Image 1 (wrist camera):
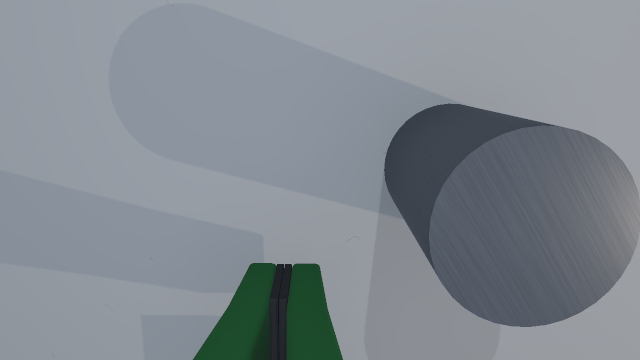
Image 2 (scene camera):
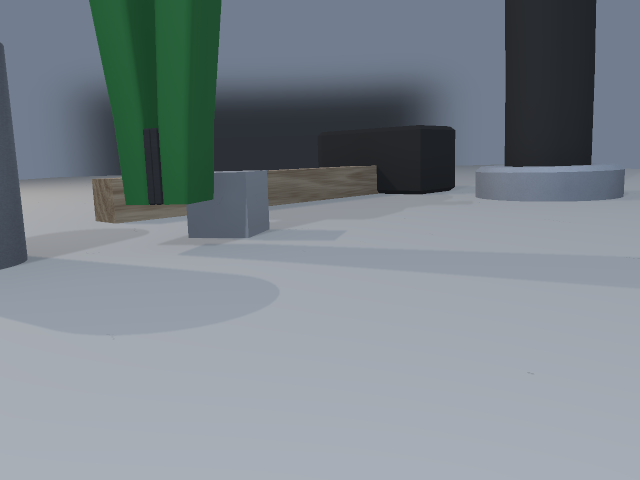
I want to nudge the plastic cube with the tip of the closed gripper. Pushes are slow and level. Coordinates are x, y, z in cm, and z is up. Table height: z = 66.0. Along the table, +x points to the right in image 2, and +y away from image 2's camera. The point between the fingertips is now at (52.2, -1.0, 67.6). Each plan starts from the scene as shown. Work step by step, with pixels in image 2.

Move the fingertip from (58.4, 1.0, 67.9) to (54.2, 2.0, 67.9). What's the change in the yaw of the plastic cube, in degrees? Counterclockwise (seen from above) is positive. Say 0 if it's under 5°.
Center of mass: (229, 202)
Path: (350, 183) to (241, 185)
The line of the push goes through the center of mass.
That leaves almost no lever to turn it.
Answer: 0

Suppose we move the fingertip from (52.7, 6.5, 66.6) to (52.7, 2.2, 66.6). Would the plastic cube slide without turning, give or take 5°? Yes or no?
Center of mass: (229, 202)
Path: (225, 209) to (207, 219)
Looking along the push, its line passes 0.9 cm right of the center of mass.
Pushing on the right turns it counterclockwise.
Answer: No

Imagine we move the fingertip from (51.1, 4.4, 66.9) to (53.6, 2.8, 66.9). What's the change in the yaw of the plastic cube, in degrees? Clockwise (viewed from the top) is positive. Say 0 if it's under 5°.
Center of mass: (229, 202)
Path: (181, 208) to (232, 210)
Looking along the push, its line passes 0.6 cm left of the center of mass.
Pushing on the left turns it clockwise.
Answer: 19
